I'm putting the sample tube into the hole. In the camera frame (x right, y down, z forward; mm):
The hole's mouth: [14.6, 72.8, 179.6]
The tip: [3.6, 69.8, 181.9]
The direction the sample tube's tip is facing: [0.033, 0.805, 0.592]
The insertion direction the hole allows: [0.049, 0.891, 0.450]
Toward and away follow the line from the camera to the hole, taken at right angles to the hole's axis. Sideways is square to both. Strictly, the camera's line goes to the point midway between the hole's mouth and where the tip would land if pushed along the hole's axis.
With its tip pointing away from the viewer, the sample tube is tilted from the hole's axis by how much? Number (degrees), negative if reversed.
10
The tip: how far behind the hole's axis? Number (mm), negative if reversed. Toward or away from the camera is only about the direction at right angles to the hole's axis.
3.2
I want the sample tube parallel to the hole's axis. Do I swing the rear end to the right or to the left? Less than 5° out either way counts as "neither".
neither
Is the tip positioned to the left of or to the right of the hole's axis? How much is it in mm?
left, 10.9 mm
